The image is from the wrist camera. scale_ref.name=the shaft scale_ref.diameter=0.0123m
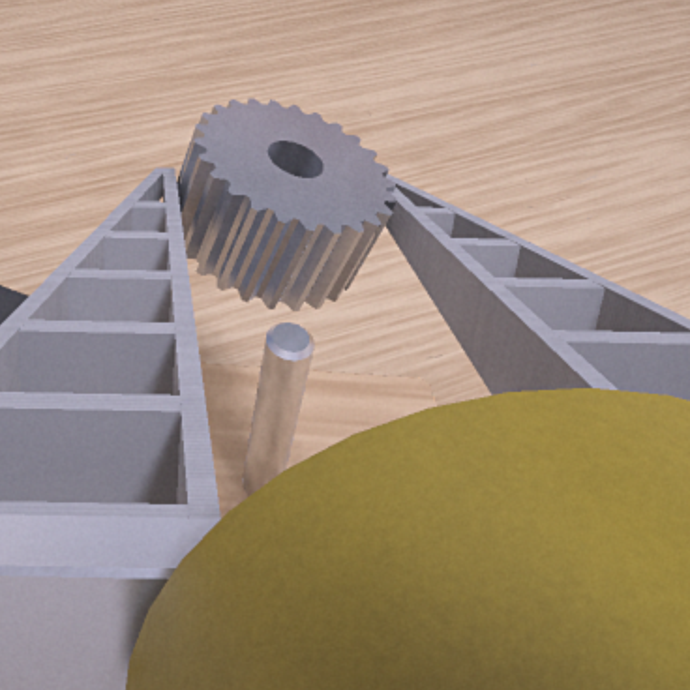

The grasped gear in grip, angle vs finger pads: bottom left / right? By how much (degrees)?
12° left
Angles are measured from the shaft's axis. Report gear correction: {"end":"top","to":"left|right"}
{"end":"top","to":"left"}
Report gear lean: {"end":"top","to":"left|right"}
{"end":"top","to":"right"}
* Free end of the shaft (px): x=290, y=337
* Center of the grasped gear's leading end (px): x=261, y=234
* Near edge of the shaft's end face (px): x=288, y=351
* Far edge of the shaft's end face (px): x=292, y=323
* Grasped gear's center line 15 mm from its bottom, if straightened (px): x=268, y=184
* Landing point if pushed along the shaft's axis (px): x=248, y=327
